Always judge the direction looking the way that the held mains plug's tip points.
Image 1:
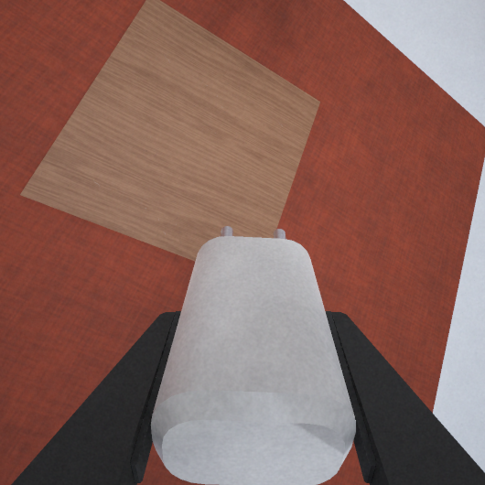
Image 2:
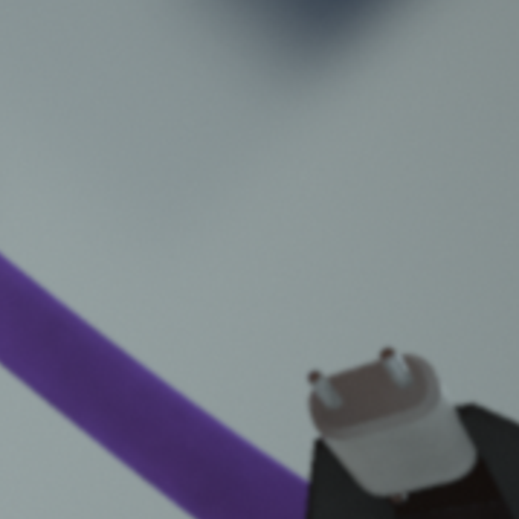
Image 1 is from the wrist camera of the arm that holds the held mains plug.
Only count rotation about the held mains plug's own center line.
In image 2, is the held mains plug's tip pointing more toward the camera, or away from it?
Toward
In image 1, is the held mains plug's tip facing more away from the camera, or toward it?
Away
